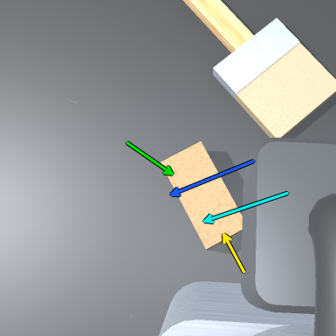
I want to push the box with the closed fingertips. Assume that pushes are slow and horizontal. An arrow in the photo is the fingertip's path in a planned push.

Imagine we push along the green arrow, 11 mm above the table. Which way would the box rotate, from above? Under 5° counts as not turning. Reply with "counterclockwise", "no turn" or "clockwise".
no turn
